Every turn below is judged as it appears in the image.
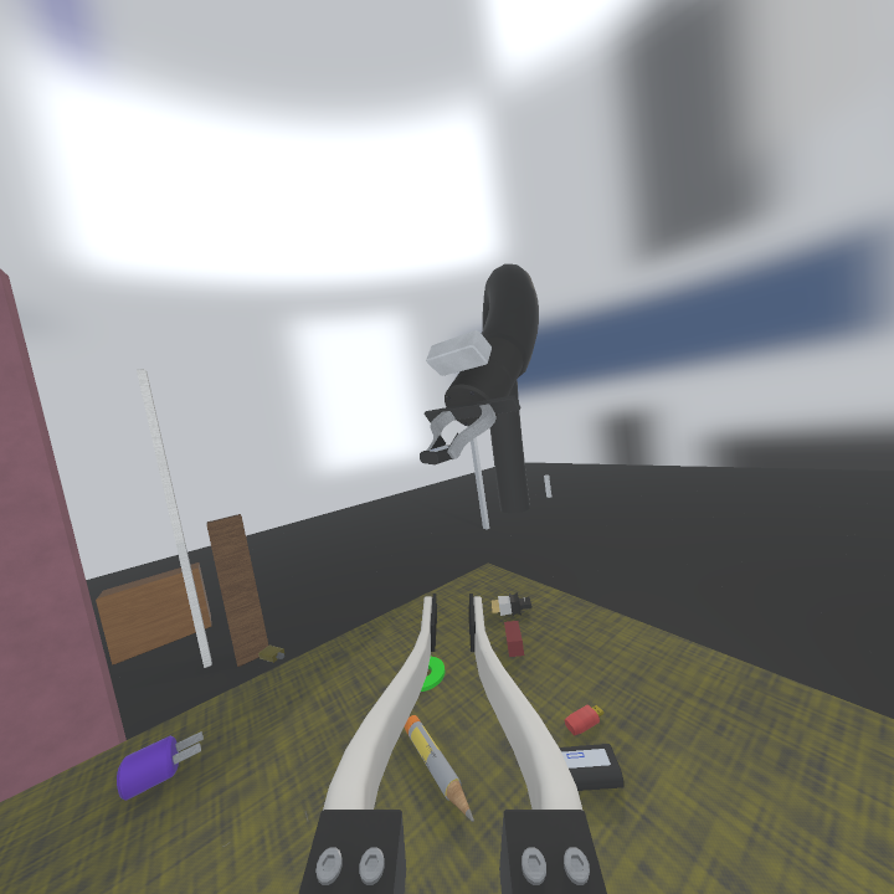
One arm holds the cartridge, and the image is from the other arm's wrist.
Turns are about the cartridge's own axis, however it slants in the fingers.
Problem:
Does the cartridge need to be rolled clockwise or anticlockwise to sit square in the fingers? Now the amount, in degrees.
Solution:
10 degrees anticlockwise
